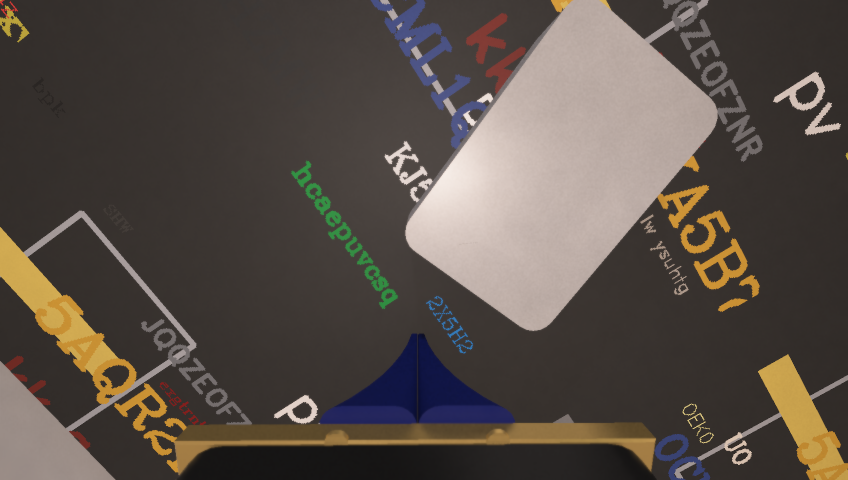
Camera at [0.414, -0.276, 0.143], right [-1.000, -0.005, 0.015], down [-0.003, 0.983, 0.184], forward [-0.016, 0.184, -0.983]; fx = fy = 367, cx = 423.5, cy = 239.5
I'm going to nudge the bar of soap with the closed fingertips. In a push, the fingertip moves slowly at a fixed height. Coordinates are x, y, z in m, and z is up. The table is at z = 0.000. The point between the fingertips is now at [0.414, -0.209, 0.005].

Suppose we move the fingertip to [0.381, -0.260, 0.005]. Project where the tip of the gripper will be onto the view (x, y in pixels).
[505, 215]

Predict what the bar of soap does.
It slides along with almost no turn.

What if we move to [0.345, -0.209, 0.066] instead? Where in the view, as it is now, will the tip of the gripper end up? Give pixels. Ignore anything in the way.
[704, 455]

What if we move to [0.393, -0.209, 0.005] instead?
[470, 340]
